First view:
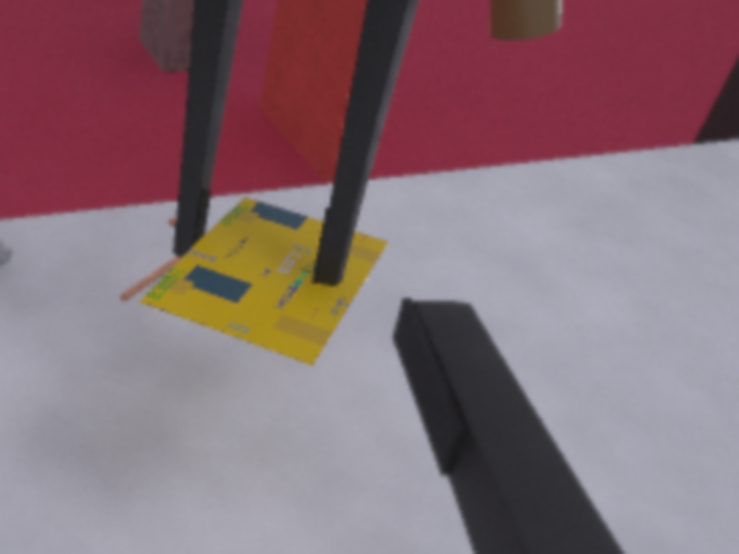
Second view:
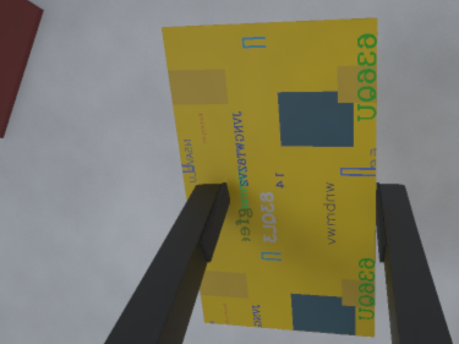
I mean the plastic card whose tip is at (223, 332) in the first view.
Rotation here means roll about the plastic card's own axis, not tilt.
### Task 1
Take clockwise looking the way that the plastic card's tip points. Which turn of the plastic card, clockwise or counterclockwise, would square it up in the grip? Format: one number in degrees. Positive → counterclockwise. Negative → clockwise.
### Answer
-9.5
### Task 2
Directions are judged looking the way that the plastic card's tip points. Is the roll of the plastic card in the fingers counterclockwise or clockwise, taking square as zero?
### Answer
Counterclockwise
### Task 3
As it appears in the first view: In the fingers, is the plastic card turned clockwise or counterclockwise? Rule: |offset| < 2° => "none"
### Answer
Clockwise
